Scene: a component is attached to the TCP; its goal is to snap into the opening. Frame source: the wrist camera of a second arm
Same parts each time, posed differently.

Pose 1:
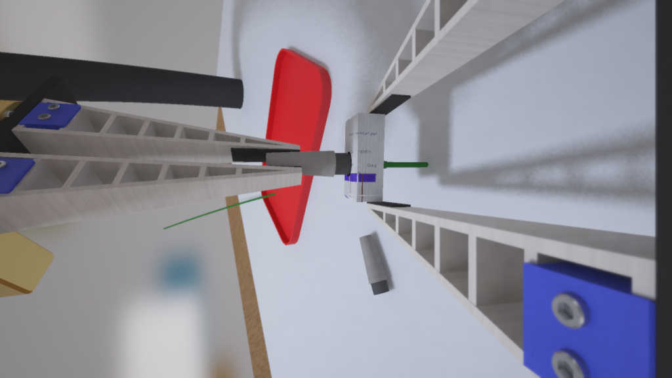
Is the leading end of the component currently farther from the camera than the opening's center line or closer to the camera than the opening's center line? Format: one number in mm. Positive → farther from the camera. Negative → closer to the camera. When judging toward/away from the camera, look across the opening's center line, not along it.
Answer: 0.0
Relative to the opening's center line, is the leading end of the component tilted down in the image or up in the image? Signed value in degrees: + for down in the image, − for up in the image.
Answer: 0
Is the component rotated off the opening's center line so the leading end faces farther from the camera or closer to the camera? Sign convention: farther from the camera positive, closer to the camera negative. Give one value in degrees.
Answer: 0
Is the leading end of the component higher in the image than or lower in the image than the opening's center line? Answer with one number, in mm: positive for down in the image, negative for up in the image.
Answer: 0.0
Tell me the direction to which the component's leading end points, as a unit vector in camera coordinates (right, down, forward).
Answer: [0.98, 0.00, 0.21]
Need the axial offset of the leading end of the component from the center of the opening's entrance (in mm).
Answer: 0.2 mm

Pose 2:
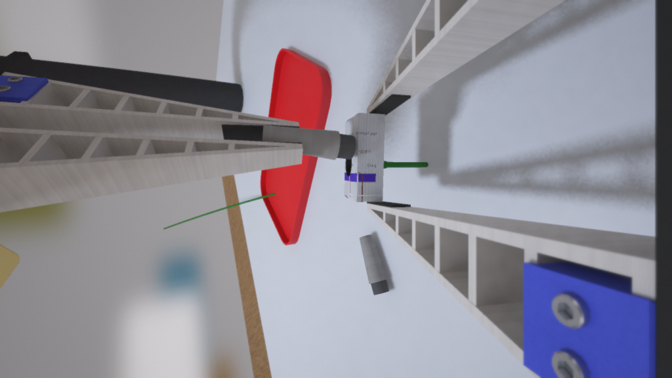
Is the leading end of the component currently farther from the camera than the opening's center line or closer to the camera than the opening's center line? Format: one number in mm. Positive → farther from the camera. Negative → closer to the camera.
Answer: -12.0
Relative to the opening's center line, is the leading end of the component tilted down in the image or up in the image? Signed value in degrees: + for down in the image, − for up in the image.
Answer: 5
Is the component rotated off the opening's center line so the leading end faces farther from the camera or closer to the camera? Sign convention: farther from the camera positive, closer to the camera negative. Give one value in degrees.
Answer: 3
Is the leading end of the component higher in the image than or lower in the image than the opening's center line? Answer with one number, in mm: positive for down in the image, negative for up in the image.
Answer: -8.6
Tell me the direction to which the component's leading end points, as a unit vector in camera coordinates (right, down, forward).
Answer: [0.96, 0.08, 0.27]
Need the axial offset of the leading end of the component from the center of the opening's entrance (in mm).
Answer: 1.5 mm
